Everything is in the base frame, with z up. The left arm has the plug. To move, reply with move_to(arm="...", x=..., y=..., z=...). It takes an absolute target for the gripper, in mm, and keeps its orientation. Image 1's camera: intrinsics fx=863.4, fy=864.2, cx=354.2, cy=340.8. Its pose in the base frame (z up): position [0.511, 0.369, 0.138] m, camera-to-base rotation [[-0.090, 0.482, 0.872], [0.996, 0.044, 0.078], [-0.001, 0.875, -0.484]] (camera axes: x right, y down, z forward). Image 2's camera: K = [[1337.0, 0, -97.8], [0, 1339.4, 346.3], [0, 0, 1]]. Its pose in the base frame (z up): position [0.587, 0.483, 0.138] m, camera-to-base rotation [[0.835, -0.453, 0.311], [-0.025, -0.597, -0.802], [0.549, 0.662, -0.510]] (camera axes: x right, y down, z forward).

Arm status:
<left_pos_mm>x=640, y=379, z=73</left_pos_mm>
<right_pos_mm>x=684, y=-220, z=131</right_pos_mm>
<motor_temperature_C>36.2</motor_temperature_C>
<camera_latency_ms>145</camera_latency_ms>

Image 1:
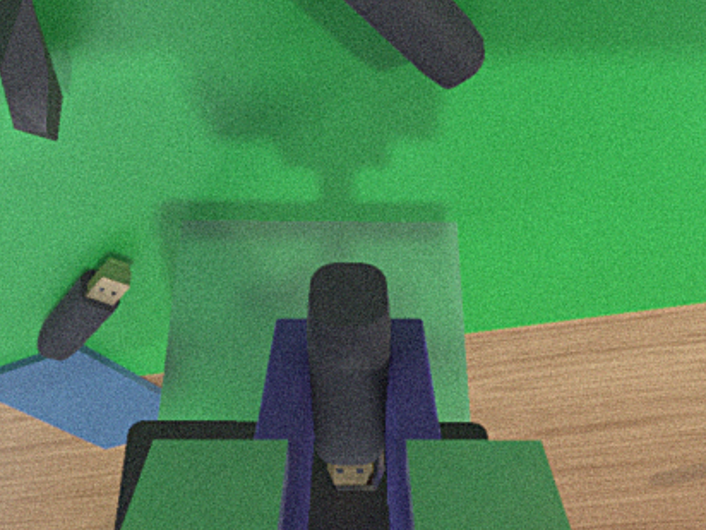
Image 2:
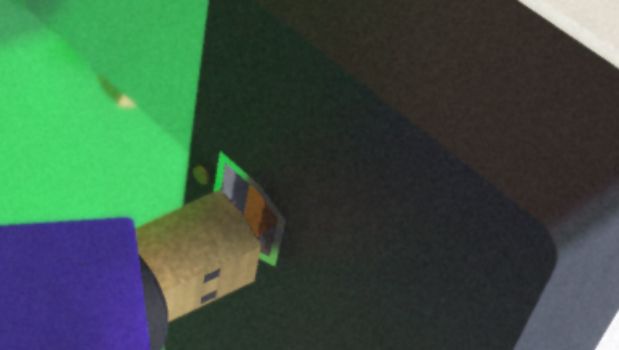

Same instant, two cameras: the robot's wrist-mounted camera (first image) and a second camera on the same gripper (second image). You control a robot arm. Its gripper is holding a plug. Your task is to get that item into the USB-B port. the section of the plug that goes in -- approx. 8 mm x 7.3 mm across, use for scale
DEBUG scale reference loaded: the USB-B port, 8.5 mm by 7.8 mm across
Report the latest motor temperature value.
36.2 C

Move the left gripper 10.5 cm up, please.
move_to(arm="left", x=640, y=379, z=178)

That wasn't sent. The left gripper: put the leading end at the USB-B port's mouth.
move_to(arm="left", x=642, y=380, z=72)
